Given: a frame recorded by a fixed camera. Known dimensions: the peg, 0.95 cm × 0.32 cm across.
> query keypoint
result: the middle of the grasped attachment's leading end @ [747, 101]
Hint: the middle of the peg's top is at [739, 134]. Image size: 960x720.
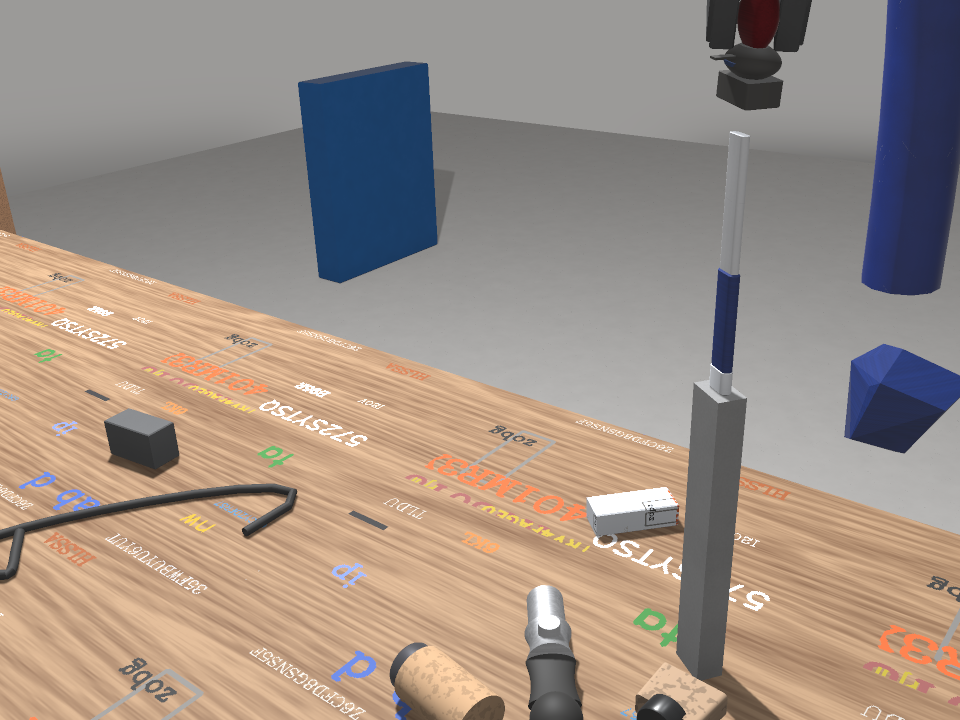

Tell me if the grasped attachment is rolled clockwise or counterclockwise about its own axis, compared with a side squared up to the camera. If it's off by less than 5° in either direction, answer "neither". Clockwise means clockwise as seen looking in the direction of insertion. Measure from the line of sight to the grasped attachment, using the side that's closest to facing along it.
Counterclockwise
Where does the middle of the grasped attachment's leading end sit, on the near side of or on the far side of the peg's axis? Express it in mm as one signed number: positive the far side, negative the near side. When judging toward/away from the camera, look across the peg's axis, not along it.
5.4
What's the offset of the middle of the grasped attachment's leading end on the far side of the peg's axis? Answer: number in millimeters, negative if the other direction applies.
5.4
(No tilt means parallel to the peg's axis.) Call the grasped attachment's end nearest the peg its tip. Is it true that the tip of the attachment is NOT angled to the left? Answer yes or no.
no
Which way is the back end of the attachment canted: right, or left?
It's canted right.
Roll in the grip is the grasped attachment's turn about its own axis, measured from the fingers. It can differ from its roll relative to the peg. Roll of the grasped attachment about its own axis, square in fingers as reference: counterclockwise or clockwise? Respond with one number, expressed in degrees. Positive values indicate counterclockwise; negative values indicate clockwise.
30.3
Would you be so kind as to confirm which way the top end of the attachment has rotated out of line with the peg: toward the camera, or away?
Toward
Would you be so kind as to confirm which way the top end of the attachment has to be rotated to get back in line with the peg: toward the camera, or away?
Away
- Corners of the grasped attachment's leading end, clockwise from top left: [714, 96], [749, 93], [780, 107], [745, 111]
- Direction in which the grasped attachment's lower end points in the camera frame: [0.01, 0.87, 0.49]
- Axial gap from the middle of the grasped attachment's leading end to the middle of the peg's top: 9.2 mm
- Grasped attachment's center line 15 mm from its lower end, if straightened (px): [750, 53]
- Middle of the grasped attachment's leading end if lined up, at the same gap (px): [742, 104]
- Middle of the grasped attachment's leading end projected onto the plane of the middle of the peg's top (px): [744, 130]
